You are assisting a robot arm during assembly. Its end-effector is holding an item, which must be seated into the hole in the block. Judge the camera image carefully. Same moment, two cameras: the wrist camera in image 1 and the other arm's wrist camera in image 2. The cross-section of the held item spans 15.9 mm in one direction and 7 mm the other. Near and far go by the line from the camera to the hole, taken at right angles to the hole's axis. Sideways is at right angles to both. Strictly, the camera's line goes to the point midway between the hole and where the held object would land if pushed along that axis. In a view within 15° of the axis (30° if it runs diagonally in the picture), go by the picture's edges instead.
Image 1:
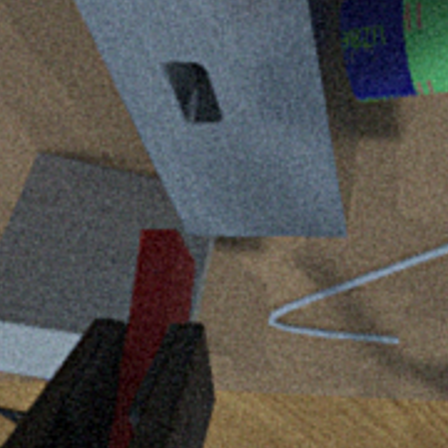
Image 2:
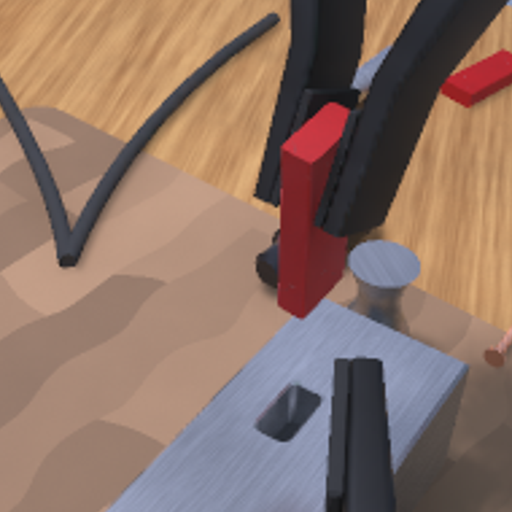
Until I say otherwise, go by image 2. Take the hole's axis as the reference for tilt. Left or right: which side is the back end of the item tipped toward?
Left

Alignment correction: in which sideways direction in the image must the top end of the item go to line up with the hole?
Right

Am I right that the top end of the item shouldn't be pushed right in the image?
No

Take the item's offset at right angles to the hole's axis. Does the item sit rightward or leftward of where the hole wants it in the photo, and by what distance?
Rightward, 2 mm

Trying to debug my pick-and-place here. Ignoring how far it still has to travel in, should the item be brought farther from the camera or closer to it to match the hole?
Farther

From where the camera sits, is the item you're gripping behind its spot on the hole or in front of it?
In front

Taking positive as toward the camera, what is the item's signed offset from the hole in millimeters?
+3 mm

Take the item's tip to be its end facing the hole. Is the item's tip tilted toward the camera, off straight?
No.

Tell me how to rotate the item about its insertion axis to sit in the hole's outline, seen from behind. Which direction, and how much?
Counterclockwise, 4 degrees

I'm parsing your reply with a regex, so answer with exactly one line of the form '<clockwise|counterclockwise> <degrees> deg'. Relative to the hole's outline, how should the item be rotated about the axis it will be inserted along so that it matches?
counterclockwise 4 deg

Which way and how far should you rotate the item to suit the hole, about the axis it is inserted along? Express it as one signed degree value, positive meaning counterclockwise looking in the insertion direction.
+4°
